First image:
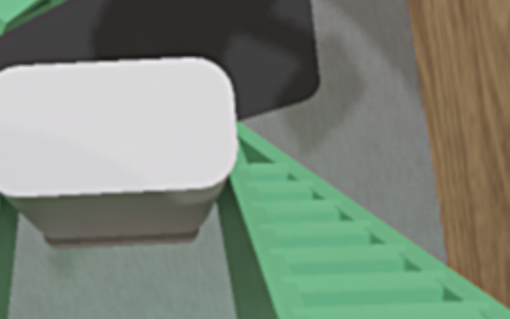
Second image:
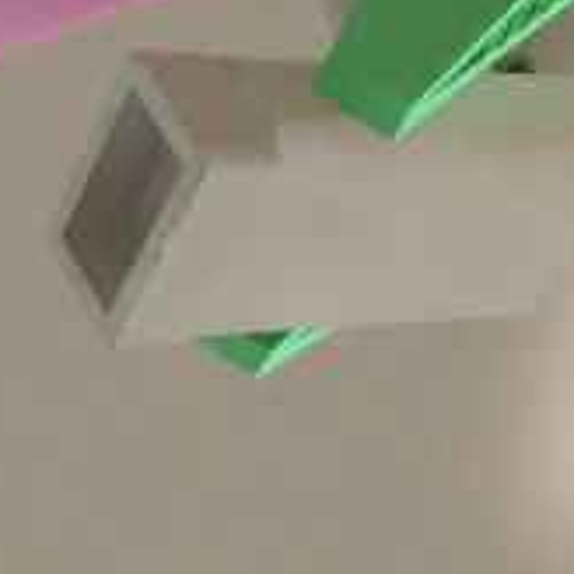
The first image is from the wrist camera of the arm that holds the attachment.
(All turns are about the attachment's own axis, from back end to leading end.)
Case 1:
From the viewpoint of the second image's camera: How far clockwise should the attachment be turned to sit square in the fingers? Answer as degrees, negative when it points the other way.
0
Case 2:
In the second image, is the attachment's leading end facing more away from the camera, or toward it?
toward
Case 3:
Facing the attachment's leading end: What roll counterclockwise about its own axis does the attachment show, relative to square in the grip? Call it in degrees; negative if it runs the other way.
0
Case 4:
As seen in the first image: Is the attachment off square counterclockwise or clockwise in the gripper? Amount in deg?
0°
